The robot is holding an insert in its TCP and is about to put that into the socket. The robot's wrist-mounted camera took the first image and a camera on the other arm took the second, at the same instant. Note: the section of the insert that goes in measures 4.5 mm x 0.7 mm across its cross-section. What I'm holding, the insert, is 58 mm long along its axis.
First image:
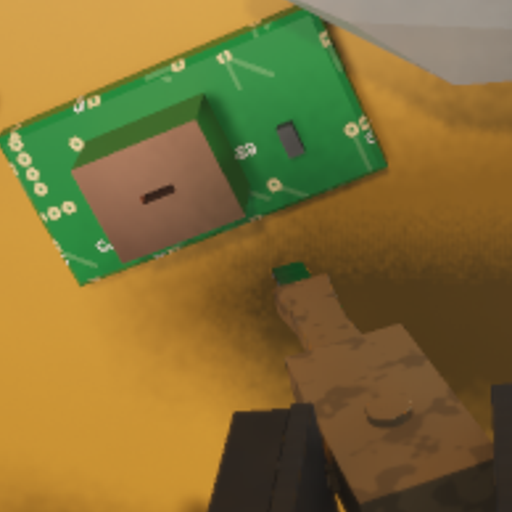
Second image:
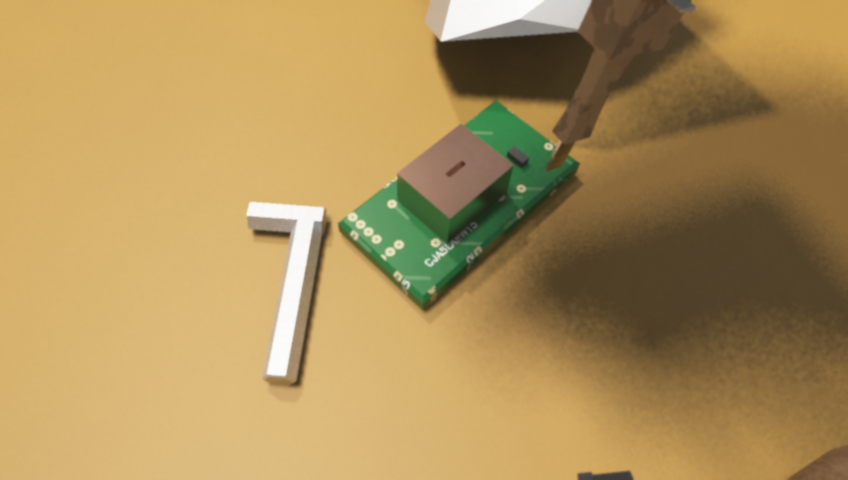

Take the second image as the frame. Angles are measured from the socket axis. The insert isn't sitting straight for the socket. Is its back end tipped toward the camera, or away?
Away
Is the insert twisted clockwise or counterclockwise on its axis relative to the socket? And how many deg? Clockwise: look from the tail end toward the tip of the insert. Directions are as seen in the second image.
Clockwise, 14 deg
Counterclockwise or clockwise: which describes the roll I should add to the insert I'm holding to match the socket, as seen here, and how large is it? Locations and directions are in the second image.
Counterclockwise, 14°.
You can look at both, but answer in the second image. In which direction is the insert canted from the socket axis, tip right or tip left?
Left
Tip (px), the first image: [286, 266]
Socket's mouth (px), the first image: [157, 194]
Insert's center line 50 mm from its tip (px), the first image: [409, 468]
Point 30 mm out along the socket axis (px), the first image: [121, 311]
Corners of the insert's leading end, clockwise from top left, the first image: [271, 268], [300, 260], [301, 264], [272, 272]
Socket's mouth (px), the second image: [455, 168]
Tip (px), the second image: [553, 168]
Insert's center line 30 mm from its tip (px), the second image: [620, 40]
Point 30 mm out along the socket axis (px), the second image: [467, 62]
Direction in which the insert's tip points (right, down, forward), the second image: [-0.23, 0.63, 0.74]
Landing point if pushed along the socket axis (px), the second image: [549, 178]
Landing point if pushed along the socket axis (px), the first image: [287, 254]
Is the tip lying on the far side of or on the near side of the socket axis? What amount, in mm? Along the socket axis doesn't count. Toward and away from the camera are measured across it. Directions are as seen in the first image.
Far side, 5.2 mm
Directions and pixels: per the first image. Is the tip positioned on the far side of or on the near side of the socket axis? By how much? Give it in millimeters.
Far side, 5.2 mm
